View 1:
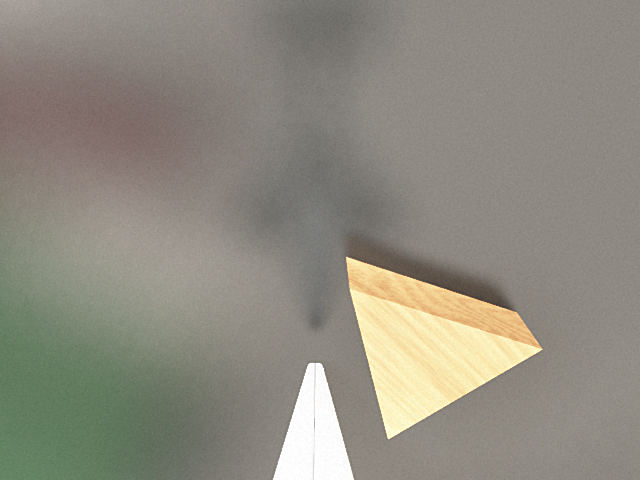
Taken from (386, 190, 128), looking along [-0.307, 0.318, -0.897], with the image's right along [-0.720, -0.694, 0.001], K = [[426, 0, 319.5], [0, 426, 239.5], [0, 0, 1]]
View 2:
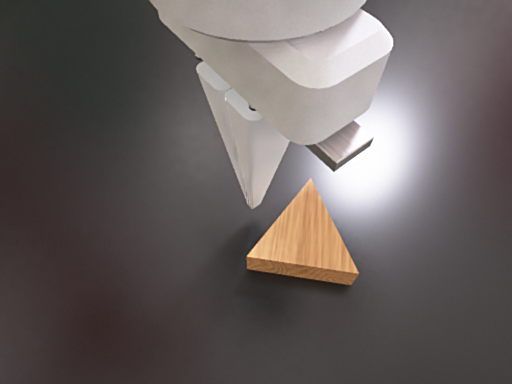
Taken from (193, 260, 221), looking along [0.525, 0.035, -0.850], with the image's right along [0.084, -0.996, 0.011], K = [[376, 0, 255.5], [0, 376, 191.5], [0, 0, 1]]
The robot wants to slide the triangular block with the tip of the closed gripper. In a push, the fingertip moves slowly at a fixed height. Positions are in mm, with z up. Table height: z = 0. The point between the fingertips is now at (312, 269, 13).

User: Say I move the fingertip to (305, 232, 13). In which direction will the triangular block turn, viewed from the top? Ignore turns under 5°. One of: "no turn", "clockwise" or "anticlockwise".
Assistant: clockwise

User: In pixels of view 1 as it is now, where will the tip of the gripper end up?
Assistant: (407, 319)

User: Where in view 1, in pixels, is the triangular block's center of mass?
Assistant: (420, 344)

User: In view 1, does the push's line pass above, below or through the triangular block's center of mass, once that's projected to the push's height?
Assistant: Above it
